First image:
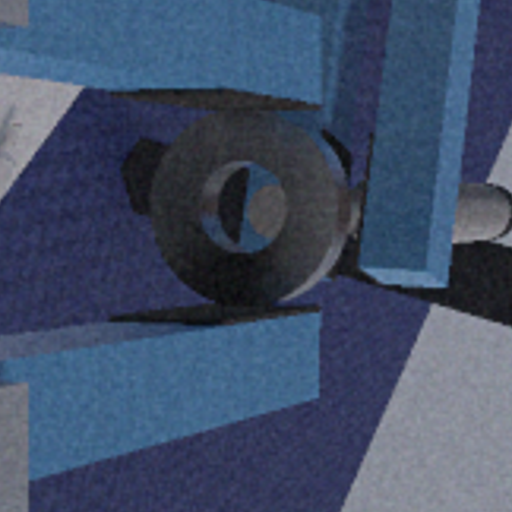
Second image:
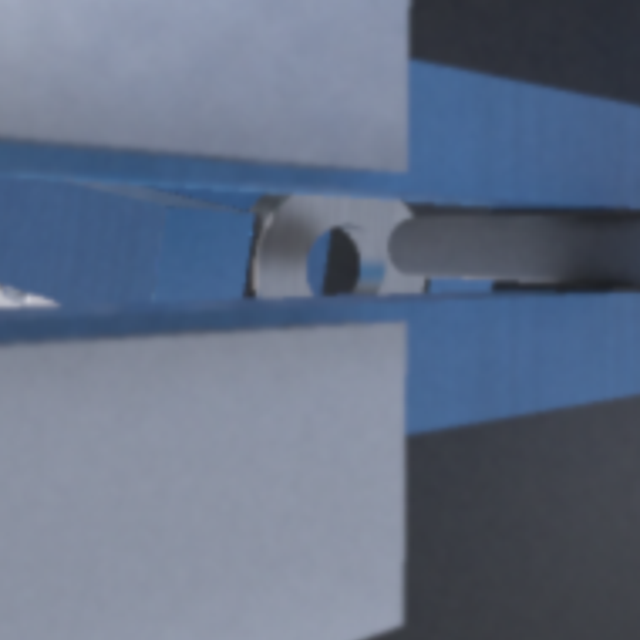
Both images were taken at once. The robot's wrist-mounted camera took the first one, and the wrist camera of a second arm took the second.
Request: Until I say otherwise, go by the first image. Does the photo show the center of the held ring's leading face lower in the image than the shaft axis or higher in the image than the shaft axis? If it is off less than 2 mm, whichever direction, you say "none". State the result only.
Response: none

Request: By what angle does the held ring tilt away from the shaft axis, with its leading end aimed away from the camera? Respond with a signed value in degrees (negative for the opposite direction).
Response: -1.9

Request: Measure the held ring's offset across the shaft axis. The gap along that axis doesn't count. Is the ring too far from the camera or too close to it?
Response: Too close to the camera, by 2.4 mm.

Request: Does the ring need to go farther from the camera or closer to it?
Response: Farther from the camera, by 2.4 mm.
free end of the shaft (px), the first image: x=274, y=211
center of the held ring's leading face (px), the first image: x=259, y=207
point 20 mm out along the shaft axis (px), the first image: x=196, y=211
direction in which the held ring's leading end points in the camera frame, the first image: [0.17, -0.02, 0.99]
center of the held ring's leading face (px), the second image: x=346, y=268
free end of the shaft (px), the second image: x=413, y=247
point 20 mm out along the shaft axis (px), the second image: x=293, y=245
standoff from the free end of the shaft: 10.0 mm
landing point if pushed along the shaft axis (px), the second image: x=408, y=270
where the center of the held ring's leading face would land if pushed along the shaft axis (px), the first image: x=294, y=207
